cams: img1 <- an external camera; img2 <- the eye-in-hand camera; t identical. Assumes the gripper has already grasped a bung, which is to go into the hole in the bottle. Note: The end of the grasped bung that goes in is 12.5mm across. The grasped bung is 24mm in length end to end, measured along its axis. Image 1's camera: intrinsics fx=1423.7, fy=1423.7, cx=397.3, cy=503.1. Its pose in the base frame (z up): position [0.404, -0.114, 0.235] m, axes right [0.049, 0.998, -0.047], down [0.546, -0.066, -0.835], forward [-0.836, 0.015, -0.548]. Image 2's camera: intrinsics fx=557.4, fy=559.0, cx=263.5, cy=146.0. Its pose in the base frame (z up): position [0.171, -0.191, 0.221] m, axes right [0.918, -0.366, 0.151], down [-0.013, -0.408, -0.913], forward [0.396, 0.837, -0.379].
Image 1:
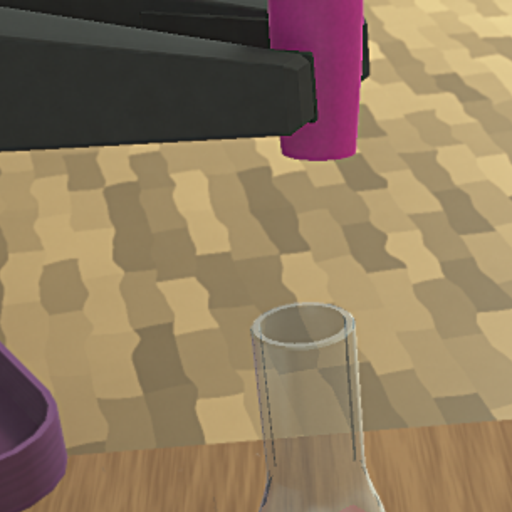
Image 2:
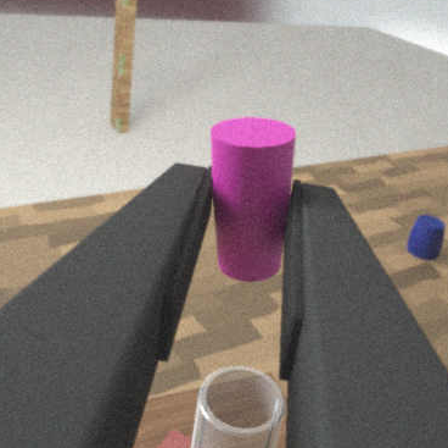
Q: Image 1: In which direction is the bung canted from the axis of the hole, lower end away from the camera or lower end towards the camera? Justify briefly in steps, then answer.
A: Lower end at (318,151)
10 mm back along its center line: (317,79)
If it were straight, that would be at (313,81)
The difference has a component of 2.2 px away from the camera
At about 2.15 px/mm, that's 2.2 / 2.15 = 1.0 mm
Its top leans asin(1.0 / 10) = 6° that way, so its lower end points towards the camera
So: Towards

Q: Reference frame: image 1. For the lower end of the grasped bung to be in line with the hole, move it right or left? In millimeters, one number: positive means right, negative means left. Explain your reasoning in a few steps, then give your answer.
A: Lower end at (318,151), hole at (302,323)
Gap along the axis ≈ 26.3 mm
Pushed straight in, it lands at (332,319)
Its miss has a component of 29.7 px right
Scale that way ≈ 6.58 px/mm
Offset = 29.7 / 6.58 = 4.5 mm
So: -4.5

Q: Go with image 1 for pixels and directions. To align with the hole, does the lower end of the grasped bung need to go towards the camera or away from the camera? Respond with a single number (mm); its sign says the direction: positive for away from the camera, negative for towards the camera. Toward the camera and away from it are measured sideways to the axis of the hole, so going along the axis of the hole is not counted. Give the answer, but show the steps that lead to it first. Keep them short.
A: Image 1: lower end at (318,151), hole at (302,323)
Image 2: lower end at (249,263), hole at (242,397)
Let g be the gap along the axis, d the offset away from image 1's camera, and s the offset to the right in image 1
s ≈ 4.5 mm
In image 1 it looks 24.0 mm out along the axis: 0.9 g + 0.44 d = 24.0
In image 2 it looks -2.9 mm across the axis (right is positive): -0.87 d - 0.5 s = -2.9
Solving: g = 26.3 mm, d = 0.7 mm
So: -0.7
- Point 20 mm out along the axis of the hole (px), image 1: (291,198)
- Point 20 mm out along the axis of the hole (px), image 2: (258,309)
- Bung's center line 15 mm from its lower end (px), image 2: (251,183)
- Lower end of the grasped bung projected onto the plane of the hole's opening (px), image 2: (229,379)
